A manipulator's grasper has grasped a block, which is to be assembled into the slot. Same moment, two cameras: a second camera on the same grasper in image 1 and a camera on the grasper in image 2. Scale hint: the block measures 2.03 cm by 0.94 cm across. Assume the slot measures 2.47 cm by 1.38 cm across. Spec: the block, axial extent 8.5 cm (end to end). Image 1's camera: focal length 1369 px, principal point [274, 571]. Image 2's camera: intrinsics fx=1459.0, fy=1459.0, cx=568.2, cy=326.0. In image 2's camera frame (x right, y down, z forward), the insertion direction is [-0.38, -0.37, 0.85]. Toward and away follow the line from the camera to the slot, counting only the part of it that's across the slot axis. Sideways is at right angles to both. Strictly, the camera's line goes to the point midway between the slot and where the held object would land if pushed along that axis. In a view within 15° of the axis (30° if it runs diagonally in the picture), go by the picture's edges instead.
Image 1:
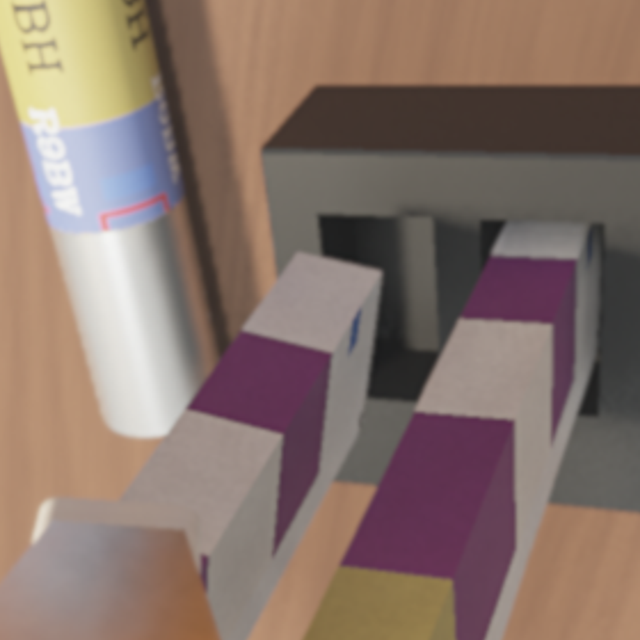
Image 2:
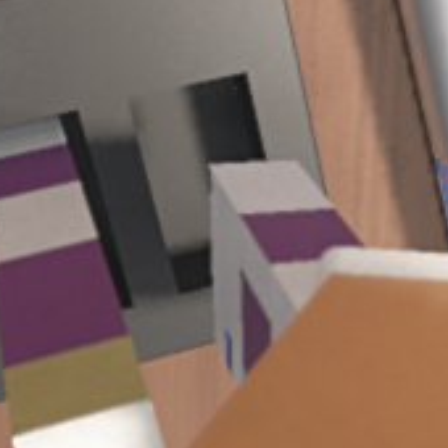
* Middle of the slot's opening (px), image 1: [381, 312]
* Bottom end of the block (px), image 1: [330, 343]
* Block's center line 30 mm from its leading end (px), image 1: [235, 498]
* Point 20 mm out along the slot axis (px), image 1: [330, 399]
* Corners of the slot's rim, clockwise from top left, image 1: [316, 213], [432, 217], [441, 404], [335, 396]
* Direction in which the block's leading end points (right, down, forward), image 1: [0.33, -0.61, 0.72]
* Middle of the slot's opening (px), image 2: [212, 185]
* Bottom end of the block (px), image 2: [255, 251]
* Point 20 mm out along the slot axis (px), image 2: [244, 240]
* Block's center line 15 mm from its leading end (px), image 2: [283, 299]
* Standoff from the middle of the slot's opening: 14.4 mm
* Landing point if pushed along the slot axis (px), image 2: [231, 211]
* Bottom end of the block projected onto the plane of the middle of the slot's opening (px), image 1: [367, 283]
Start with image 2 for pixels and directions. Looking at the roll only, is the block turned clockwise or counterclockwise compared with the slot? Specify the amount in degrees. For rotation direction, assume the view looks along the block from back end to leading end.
Clockwise, 11 deg
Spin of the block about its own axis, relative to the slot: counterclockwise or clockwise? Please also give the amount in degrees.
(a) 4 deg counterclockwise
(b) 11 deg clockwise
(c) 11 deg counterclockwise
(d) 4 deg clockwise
b
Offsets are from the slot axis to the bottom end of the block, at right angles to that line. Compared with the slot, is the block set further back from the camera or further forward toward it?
Further back
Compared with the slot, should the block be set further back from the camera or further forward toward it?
Further forward
